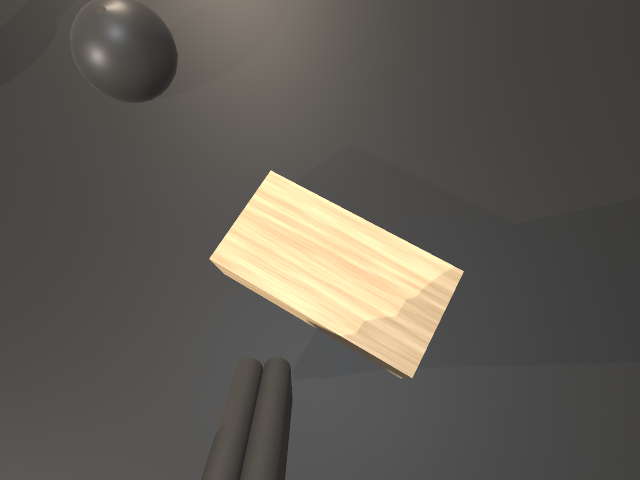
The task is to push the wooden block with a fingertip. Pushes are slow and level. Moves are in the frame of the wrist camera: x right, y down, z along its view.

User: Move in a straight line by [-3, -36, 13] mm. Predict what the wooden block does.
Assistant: It slides, and turns clockwise by about 25° (seen from above).

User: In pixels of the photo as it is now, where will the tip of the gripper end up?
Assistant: [259, 252]

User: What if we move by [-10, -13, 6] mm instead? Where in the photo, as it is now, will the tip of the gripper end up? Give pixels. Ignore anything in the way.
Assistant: [234, 332]

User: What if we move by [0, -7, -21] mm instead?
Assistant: [252, 387]

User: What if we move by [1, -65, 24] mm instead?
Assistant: [277, 166]

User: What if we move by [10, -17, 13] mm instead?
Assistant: [301, 312]
